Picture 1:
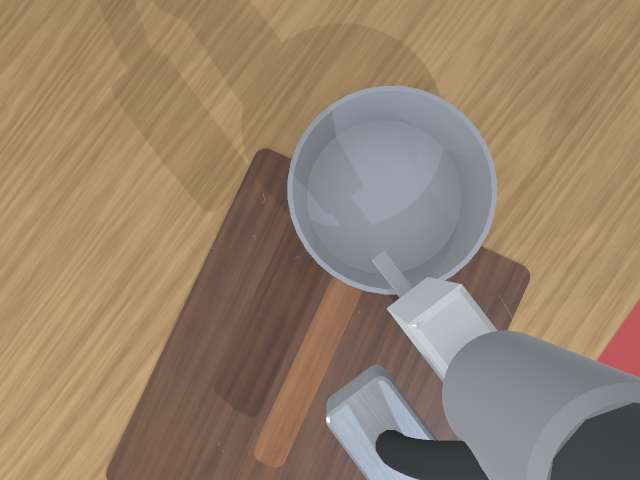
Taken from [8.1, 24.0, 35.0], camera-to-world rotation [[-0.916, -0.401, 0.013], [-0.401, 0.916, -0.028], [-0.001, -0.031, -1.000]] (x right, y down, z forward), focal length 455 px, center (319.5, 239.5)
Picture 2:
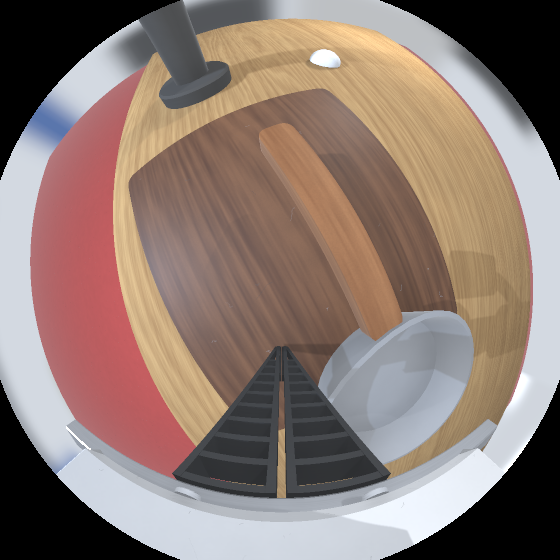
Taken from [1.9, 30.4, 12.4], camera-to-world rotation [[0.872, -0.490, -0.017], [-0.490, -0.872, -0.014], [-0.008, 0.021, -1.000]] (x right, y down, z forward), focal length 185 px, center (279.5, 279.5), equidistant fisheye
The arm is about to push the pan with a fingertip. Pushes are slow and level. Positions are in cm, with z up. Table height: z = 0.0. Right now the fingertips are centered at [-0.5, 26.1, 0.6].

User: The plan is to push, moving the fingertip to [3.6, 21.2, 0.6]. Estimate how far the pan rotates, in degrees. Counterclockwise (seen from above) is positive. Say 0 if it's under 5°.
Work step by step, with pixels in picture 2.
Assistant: The push goes from [281, 349] to [359, 371].
In picture 2, it goes mostly right.
The center of mass is at [391, 382]. Projected to the push's height, it's at [386, 376].
The push's line passes through the center of mass.
Pushing right, through the center of mass, slides it with almost no turn.
Answer: 0

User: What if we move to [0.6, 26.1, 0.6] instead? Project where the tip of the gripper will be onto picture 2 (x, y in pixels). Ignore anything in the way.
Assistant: [294, 342]
